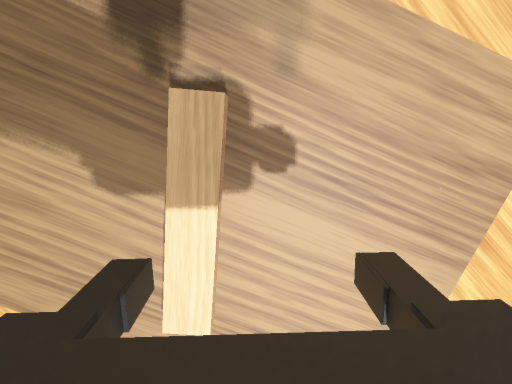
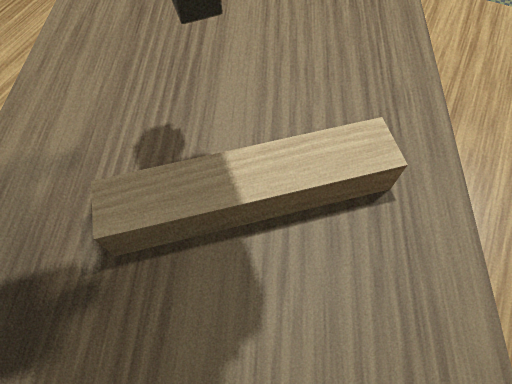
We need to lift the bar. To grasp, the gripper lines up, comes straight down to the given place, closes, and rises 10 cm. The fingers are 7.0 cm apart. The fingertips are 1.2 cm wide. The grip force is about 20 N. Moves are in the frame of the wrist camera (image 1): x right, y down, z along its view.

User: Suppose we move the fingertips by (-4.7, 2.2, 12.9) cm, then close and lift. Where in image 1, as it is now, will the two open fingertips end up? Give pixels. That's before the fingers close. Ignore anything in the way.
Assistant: (146, 258) and (239, 255)

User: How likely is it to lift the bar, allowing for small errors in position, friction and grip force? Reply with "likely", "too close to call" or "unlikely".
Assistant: likely

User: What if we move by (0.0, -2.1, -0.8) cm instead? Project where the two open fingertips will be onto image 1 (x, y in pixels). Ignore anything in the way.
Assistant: (145, 213) and (361, 207)

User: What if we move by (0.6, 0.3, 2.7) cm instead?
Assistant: (186, 263) and (348, 259)

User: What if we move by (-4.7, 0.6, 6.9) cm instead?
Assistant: (110, 251) and (233, 248)

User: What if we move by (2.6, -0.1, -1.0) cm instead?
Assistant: (226, 277) and (446, 271)
